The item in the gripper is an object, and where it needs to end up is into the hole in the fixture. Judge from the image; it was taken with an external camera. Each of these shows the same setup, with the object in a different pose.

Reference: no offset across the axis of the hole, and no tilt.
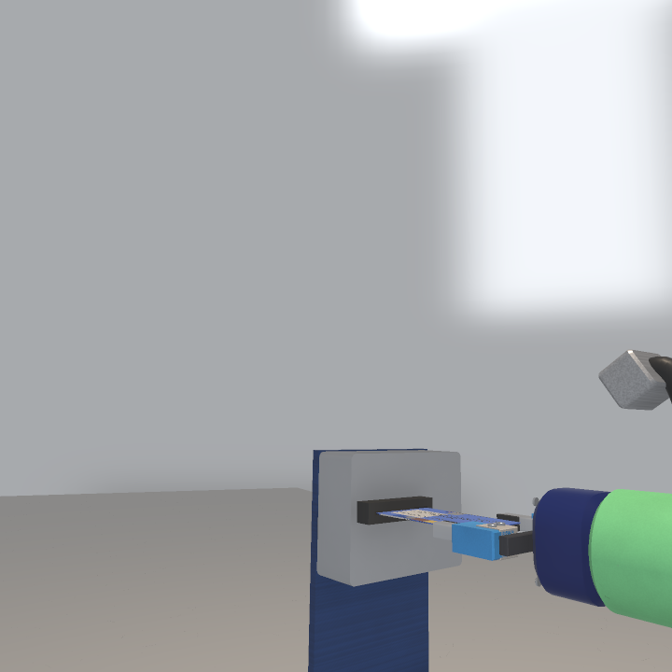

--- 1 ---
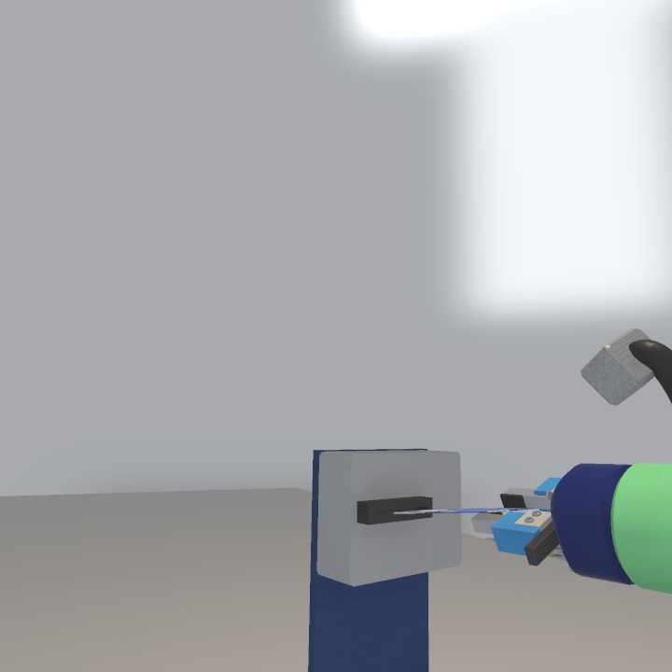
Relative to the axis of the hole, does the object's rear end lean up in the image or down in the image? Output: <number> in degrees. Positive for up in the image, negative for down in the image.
7
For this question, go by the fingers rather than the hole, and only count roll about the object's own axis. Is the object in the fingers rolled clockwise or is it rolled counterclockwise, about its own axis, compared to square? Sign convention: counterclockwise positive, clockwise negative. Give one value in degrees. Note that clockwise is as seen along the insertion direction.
-24
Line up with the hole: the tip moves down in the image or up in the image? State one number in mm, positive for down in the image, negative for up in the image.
1.2
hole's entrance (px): [402, 510]
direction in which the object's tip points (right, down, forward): [-0.63, 0.23, 0.74]
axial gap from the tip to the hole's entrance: 11.2 mm

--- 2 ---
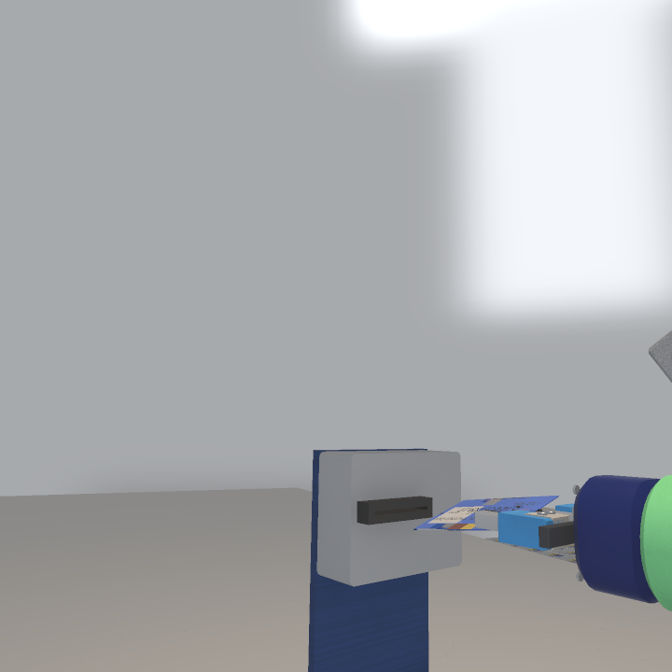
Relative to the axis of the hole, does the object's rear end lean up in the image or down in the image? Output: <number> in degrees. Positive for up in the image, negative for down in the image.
7
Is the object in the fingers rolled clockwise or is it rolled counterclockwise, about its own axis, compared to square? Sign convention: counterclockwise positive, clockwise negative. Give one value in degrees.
17
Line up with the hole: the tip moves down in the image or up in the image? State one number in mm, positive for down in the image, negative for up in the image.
1.7
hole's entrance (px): [402, 510]
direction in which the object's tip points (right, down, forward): [-0.53, 0.26, 0.80]
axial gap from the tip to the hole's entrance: 31.2 mm
